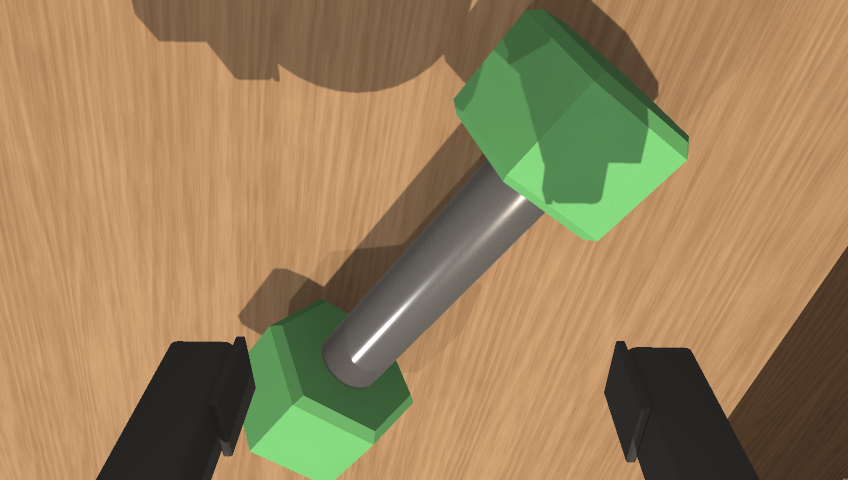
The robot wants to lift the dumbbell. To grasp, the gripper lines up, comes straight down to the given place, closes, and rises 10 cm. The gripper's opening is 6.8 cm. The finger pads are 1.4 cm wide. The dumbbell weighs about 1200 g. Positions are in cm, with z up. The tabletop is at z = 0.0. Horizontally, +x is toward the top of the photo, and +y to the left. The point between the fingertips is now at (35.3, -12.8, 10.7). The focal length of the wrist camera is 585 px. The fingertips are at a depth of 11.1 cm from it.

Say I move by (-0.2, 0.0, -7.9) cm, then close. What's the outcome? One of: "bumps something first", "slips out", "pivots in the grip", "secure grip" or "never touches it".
bumps something first
